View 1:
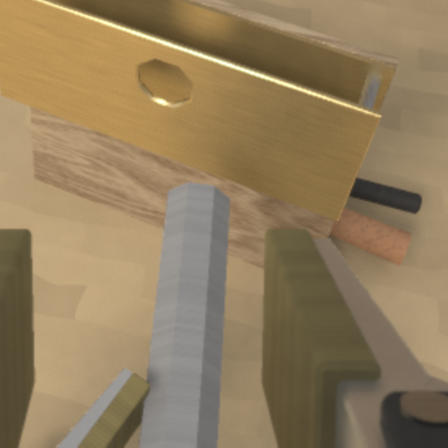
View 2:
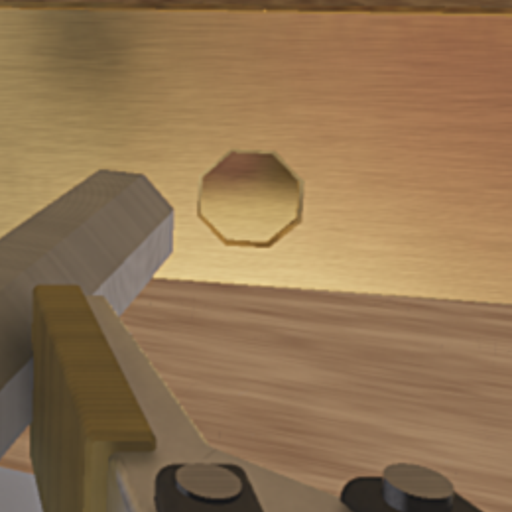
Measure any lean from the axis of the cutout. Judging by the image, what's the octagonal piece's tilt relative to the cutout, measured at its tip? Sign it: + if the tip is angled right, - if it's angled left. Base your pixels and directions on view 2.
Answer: 16°
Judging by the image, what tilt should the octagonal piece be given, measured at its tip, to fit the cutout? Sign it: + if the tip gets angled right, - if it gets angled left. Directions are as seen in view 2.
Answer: -16°
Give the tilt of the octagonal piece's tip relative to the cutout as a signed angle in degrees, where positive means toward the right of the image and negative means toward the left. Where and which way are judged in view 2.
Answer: +16°
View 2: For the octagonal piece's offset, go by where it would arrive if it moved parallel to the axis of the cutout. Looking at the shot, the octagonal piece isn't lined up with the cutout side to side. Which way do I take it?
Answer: Right
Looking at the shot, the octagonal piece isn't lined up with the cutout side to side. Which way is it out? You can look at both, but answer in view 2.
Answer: Left
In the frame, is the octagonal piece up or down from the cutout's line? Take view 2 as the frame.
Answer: It's up from the line in the frame.
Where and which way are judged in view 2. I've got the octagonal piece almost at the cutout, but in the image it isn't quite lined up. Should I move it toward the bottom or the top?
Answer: bottom
